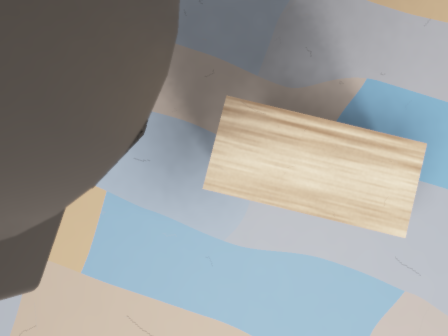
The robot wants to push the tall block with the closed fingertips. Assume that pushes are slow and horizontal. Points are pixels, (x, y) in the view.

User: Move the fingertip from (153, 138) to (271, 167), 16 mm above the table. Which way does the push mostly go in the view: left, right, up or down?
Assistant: right

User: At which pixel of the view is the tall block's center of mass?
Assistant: (314, 174)

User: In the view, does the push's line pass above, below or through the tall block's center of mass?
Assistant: Through it

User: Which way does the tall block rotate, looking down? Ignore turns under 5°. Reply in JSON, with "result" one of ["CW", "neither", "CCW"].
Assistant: {"result": "neither"}
